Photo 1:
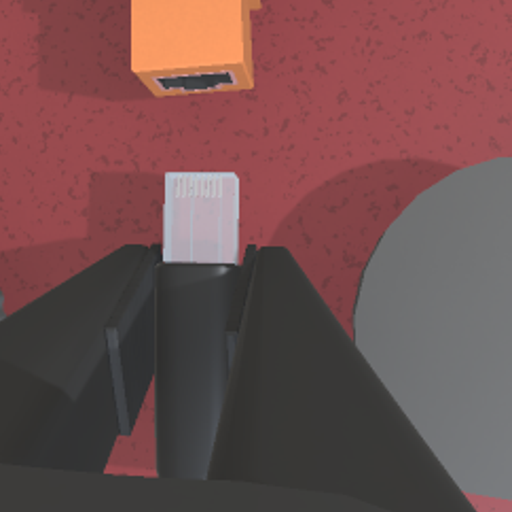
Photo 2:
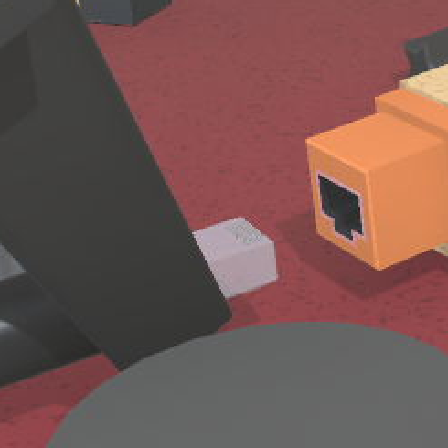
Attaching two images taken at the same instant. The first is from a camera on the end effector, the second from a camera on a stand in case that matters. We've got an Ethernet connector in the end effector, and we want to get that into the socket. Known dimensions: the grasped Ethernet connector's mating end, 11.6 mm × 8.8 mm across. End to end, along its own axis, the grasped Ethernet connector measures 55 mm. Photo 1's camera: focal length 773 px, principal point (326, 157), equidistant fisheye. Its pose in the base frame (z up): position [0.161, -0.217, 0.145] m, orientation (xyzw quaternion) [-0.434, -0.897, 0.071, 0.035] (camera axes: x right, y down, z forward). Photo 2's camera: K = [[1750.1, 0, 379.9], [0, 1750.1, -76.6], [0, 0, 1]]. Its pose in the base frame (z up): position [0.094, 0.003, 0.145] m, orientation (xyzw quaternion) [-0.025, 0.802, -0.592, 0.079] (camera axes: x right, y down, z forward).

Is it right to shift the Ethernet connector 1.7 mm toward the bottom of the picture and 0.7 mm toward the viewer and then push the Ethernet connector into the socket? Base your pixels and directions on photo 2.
Not yet. That move goes the wrong way. Tilt the Ethernet connector's back end 3.0 deg toward the bottom of the picture and 3.2 deg toward the viewer, pivoting on its tip. Move the Ethernet connector 1.7 mm toward the top of the picture and 0.7 mm toward the viewer. Then slide it straight in.
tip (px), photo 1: (202, 175)
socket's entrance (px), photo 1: (195, 80)
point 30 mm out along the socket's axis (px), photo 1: (204, 258)
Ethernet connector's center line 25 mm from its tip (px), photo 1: (200, 324)
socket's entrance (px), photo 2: (340, 204)
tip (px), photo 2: (260, 247)
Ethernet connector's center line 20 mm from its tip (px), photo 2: (145, 285)
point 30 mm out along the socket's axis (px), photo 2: (181, 267)
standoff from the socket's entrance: 15.9 mm
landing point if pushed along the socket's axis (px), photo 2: (342, 214)
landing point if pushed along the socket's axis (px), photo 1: (198, 83)
